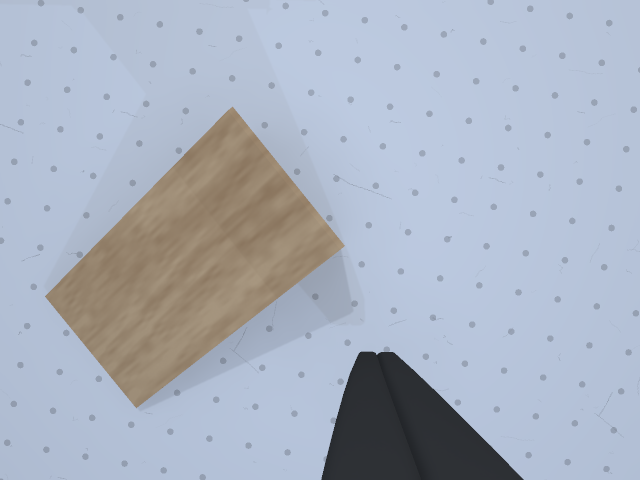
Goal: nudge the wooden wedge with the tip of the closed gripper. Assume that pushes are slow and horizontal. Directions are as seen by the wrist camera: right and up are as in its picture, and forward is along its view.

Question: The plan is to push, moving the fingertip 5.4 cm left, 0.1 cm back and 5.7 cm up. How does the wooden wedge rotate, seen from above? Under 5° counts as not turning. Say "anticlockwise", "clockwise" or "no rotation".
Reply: anticlockwise

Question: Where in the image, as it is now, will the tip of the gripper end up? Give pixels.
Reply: (232, 214)
